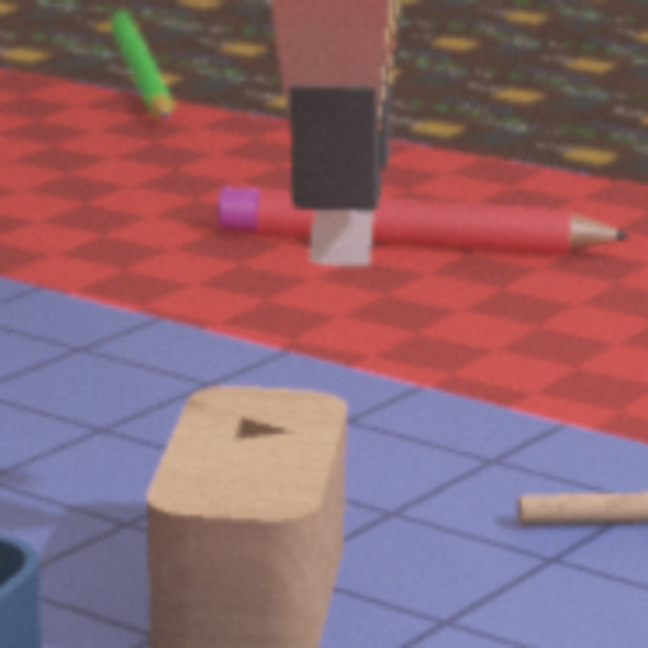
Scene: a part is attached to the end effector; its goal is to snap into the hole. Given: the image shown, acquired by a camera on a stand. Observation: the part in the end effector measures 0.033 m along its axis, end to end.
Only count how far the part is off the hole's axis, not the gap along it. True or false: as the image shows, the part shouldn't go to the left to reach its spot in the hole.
False
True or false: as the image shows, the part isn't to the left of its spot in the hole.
True
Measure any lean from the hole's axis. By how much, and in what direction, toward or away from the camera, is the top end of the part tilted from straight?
9° away from the camera
